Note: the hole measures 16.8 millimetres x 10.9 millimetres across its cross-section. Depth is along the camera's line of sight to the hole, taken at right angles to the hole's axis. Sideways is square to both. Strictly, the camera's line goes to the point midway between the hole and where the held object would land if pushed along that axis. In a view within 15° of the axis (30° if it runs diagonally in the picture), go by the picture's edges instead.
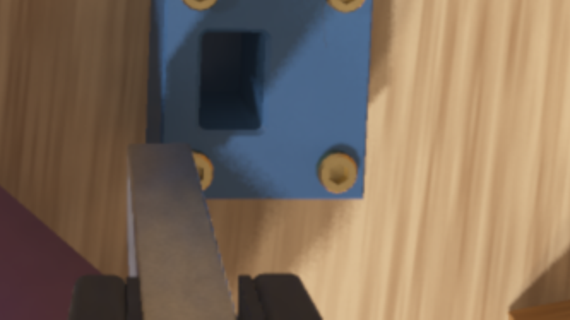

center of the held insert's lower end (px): [159, 194]
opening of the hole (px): [233, 82]
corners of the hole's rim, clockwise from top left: [202, 32], [267, 33], [263, 131], [198, 131]
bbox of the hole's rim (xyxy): [198, 32, 267, 131]
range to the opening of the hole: 15.8 cm
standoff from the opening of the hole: 13.6 mm
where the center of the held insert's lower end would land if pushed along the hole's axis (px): [149, 156]
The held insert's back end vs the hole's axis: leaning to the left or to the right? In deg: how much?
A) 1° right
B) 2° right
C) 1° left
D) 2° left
D
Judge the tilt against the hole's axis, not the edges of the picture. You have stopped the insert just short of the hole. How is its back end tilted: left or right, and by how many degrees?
Left, 2°
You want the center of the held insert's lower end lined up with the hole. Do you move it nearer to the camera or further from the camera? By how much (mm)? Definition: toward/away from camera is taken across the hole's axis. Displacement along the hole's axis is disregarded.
nearer, 6.1 mm
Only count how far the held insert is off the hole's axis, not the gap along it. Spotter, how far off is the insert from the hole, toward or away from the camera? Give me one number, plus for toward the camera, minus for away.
-6.1 mm
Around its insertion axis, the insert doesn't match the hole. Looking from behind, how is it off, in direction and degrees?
Counter-clockwise by 2°
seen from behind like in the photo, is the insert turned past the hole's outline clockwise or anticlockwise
anticlockwise
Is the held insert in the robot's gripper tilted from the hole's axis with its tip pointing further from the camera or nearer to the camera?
further
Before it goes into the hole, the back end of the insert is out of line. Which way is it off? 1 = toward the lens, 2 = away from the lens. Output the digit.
1
